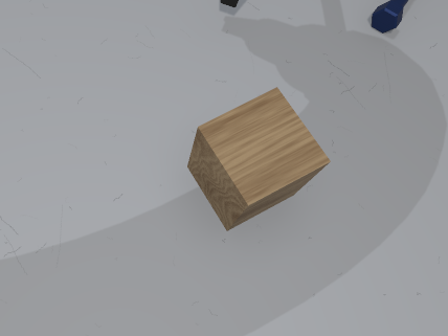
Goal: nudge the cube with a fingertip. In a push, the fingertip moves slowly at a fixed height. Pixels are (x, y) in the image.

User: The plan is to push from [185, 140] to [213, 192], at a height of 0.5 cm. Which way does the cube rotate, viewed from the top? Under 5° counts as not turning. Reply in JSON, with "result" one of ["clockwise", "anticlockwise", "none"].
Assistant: {"result": "anticlockwise"}
